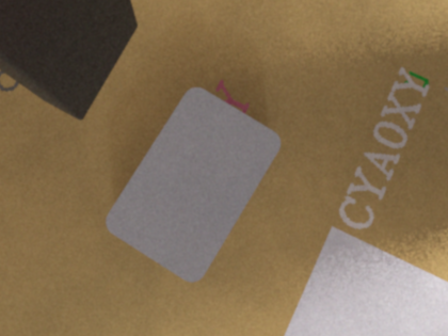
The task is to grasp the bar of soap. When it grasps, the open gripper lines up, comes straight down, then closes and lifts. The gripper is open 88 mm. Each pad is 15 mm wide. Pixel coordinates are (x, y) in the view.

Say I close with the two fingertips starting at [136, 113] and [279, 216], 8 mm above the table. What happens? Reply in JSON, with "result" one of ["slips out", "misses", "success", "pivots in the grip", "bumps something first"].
{"result": "success"}
